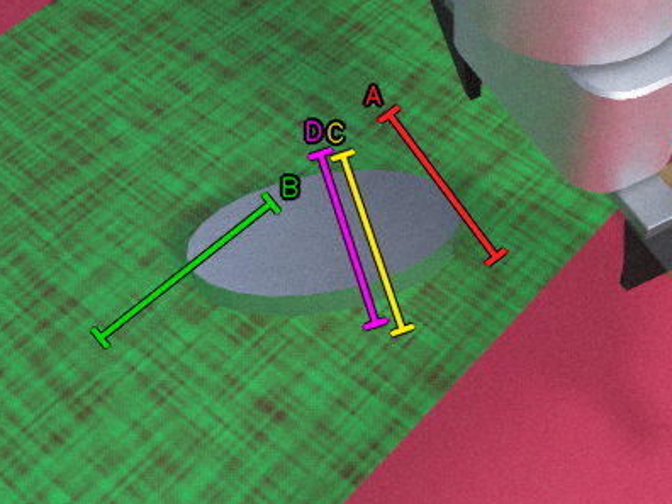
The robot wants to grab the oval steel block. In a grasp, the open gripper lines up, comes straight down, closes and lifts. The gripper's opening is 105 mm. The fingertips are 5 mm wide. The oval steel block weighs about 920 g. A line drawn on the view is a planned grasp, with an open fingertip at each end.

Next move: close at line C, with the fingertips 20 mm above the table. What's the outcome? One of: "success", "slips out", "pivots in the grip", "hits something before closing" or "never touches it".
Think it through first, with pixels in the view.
Open fingertips: [342, 155] and [402, 330]
Way in: clear.
Between the pads: nothing. They close 3 mm short of it.
Answer: never touches it
